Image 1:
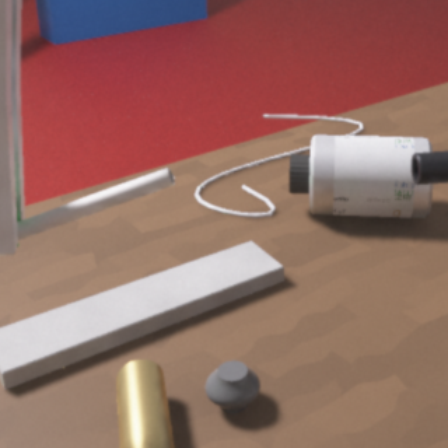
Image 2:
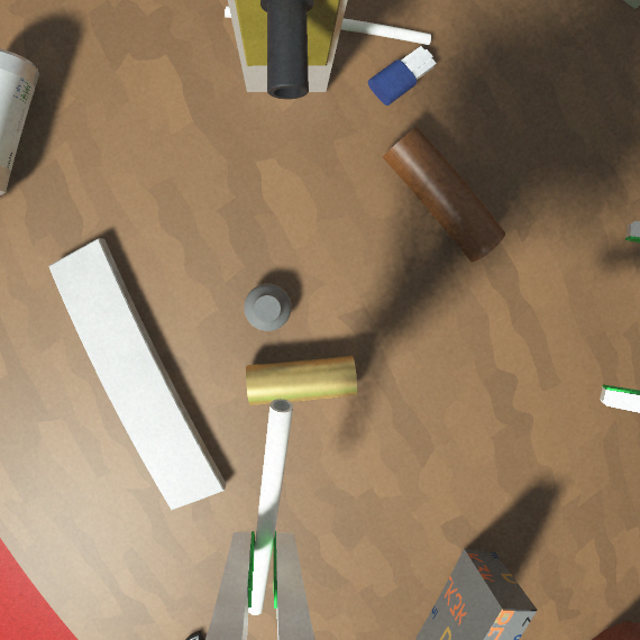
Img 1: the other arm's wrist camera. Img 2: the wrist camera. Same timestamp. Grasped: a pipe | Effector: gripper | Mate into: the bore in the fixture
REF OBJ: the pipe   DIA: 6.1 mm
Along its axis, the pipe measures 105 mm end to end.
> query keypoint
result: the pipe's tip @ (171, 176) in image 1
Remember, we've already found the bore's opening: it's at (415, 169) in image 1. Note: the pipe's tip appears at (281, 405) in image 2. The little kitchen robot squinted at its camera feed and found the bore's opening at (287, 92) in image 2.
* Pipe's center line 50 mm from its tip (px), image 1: (33, 225)
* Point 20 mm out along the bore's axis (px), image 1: (358, 172)
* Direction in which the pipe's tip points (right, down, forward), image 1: [0.94, -0.33, -0.08]
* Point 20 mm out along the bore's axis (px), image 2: (288, 163)
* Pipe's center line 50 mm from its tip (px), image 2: (266, 526)
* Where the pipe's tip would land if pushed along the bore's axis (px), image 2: (281, 89)
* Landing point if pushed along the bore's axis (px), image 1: (414, 160)
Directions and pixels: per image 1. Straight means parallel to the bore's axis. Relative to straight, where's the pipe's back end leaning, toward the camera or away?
It's leaning away from the camera.
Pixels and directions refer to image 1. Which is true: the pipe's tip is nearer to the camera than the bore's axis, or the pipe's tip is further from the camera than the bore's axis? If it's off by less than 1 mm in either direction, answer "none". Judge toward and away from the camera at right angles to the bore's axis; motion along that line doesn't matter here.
none
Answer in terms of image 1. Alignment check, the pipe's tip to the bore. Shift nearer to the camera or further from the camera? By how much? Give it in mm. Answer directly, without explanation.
Nearer, 0.4 mm
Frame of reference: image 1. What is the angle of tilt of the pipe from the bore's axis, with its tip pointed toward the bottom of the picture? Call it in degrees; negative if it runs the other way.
-15
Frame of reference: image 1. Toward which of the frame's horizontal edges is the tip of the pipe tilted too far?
Toward the top edge
